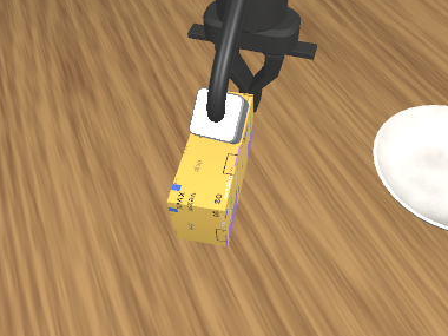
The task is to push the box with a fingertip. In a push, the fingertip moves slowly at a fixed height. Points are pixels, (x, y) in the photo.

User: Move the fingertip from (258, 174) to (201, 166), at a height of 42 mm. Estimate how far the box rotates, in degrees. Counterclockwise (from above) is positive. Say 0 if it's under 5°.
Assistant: -25
